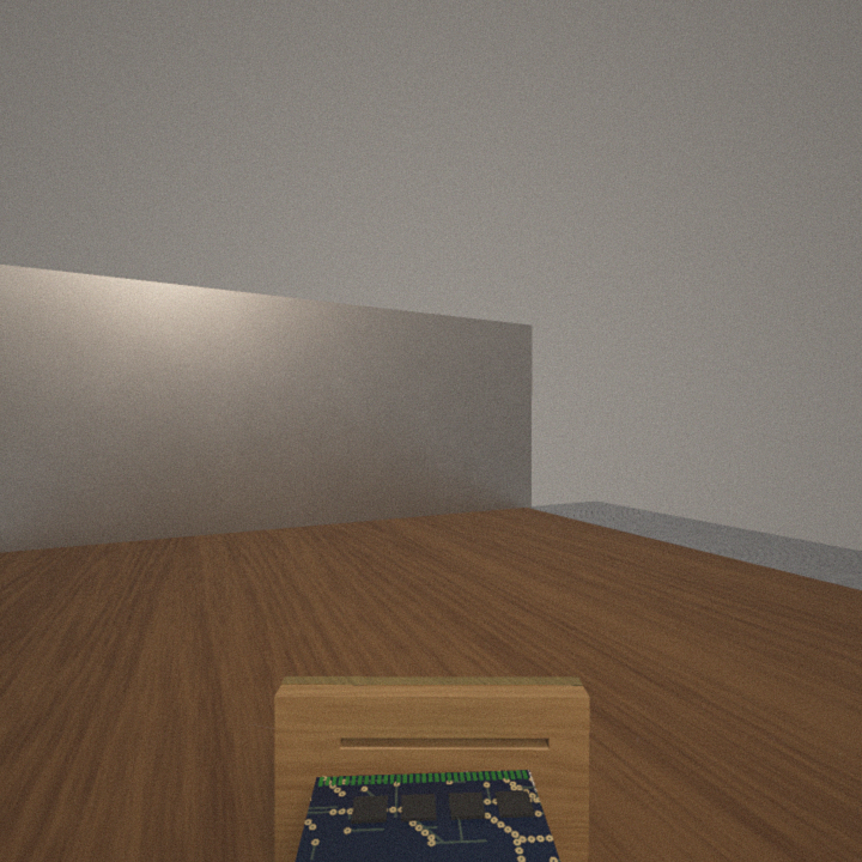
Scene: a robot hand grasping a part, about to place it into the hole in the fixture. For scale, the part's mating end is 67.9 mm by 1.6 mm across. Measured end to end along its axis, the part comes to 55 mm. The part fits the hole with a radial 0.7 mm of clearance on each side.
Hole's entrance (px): (444, 743)
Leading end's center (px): (424, 775)
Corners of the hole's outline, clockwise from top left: (340, 739), (548, 739), (548, 748), (340, 748)
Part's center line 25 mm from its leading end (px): (426, 844)
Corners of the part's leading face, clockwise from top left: (320, 776), (525, 769), (525, 774), (320, 781)
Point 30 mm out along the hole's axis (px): (447, 815)
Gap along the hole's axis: 7 mm
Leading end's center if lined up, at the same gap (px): (444, 758)
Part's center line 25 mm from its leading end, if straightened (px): (422, 842)
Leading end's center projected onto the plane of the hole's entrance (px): (424, 760)
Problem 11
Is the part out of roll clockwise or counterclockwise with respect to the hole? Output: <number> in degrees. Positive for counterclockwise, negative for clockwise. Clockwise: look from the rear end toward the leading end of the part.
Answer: 0.2
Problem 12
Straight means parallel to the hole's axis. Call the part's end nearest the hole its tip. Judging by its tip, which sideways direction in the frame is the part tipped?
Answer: Left
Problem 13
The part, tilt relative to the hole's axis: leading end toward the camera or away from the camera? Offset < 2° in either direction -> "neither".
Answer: neither
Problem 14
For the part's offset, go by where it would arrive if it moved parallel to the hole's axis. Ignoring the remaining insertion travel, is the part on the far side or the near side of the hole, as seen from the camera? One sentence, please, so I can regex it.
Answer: It is on the far side.
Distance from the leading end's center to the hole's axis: 9 mm
